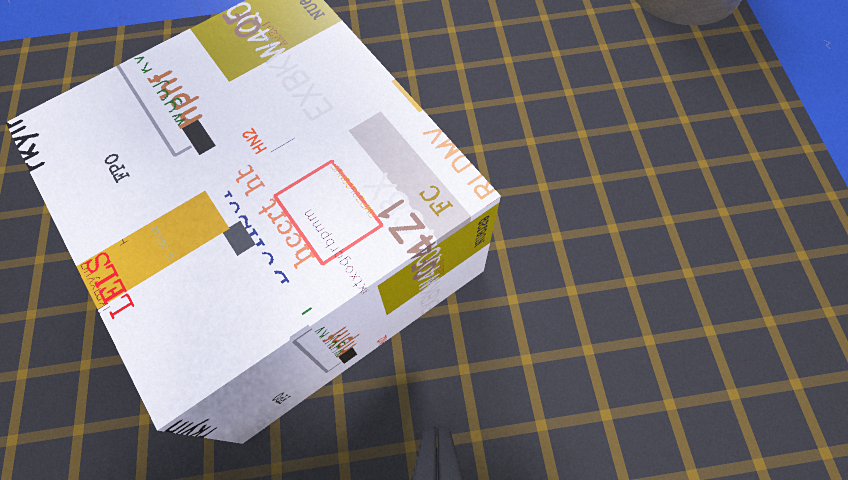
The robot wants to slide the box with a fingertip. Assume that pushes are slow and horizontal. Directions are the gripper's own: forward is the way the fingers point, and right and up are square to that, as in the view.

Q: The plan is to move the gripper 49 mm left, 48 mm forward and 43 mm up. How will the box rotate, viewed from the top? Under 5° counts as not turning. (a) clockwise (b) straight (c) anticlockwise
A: b
